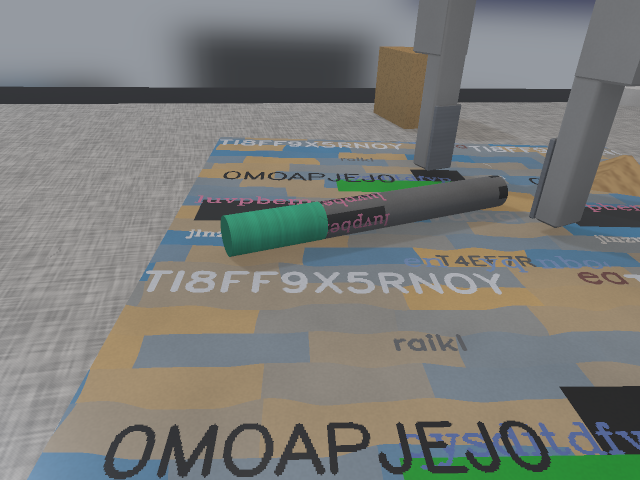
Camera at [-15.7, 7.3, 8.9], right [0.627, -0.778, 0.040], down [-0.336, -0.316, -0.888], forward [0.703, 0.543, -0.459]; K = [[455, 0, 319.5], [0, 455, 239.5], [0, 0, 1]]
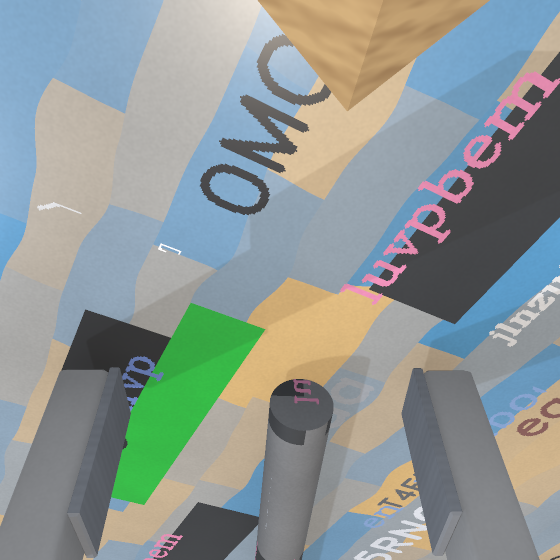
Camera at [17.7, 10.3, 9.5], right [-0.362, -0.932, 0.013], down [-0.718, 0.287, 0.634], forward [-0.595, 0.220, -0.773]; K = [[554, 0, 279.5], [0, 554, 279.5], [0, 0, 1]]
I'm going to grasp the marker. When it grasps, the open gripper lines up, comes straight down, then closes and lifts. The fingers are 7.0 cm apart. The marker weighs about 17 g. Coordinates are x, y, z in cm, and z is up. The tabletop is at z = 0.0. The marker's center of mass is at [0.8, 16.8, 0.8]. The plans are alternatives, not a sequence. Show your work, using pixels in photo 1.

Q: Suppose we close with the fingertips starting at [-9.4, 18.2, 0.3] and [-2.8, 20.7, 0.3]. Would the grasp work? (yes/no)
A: Open fingertips: [165, 305] and [260, 219]
Their height above the table: 0.3 cm
Way in: clear.
The fingers overlap it by 1.3 cm from their tips.
They only catch its edge, so the first finger pushes it aside.
Answer: no

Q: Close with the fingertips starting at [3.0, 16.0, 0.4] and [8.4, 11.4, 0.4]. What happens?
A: Open fingertips: [417, 209] and [548, 204]
Their height above the table: 0.4 cm
Way in: a finger hits the marker at [412, 189].
Answer: A finger hits the marker on the way in.

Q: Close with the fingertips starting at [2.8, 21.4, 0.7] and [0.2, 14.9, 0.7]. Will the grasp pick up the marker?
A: Open fingertips: [326, 177] and [408, 230]
Their height above the table: 0.7 cm
Way in: clear.
The fingers overlap it by 0.9 cm from their tips.
Width at the pads: 1.6 cm
Once gripped, the pads press on it head-on.
Weight: about 17 g
Center of mass: [379, 210], 0.2 cm horizontally from the middle of where it's gripped
The pads can hold that.
Answer: Yes

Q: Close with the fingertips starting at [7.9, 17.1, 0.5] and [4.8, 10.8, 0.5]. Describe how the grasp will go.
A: Open fingertips: [441, 177] and [541, 228]
Their height above the table: 0.5 cm
Way in: clear.
The fingers overlap it by 1.1 cm from their tips.
Width at the pads: 1.5 cm
Once gripped, the pads press on it head-on.
Weight: about 17 g
Center of mass: [379, 210], 6.4 cm horizontally from the middle of where it's gripped
The pads can hold that.
Answer: It's held firmly, and lifts cleanly.
